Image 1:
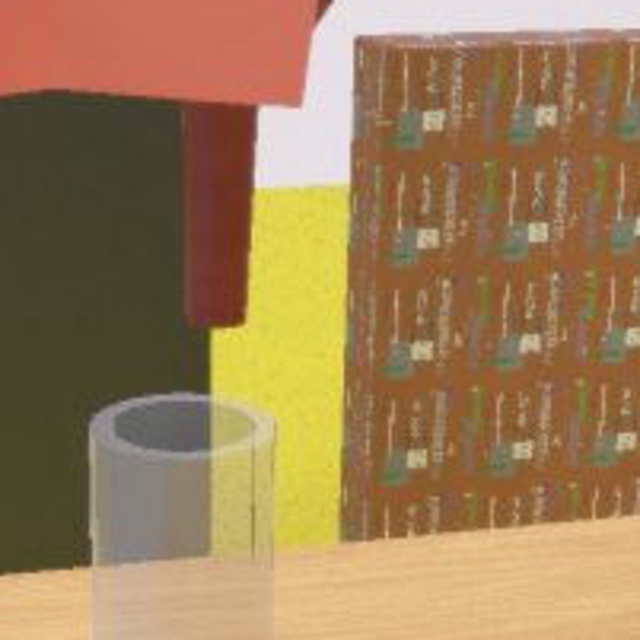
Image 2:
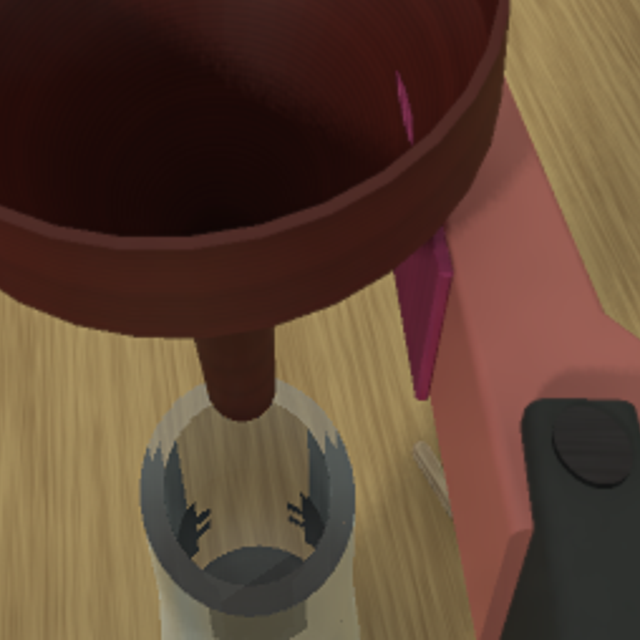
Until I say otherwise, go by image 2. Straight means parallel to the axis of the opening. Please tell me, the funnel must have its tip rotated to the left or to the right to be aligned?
To the left.
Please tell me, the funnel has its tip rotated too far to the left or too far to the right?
Too far to the right.
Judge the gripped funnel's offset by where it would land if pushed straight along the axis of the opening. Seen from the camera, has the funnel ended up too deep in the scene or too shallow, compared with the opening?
Too deep
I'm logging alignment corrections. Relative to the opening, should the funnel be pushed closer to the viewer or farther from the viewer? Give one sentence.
It should be pushed closer to the viewer.
